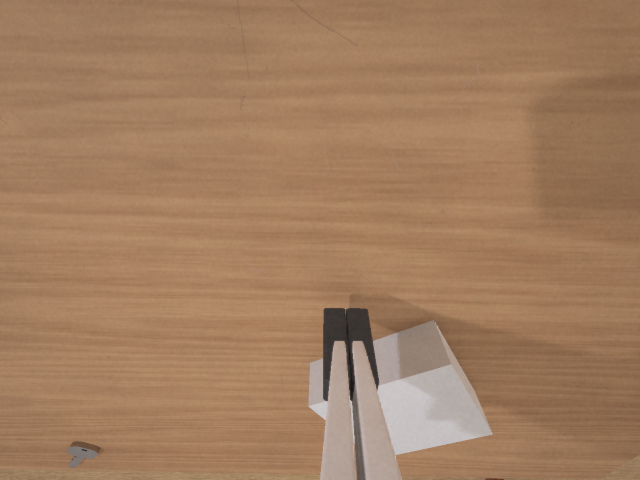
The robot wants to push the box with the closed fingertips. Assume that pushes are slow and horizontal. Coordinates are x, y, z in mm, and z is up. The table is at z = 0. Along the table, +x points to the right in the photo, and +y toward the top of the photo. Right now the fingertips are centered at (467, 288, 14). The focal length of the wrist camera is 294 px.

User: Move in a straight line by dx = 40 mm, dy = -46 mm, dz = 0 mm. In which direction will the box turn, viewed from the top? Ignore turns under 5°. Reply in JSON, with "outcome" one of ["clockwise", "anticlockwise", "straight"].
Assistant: {"outcome": "clockwise"}
